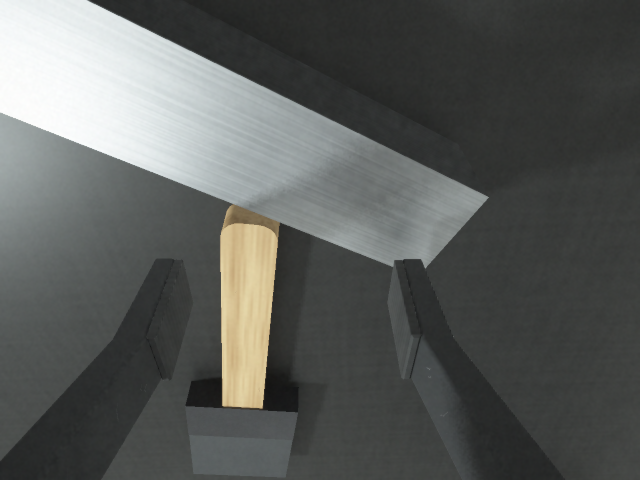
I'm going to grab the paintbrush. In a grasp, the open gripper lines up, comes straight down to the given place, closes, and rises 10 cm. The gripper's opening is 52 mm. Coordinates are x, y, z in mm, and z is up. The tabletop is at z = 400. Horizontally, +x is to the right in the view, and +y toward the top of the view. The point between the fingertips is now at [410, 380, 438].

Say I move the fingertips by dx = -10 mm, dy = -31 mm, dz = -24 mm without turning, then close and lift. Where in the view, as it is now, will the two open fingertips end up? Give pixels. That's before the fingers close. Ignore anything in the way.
[191, 297] and [342, 297]

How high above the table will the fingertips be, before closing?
14 mm

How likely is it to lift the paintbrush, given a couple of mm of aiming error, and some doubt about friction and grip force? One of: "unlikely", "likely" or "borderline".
unlikely
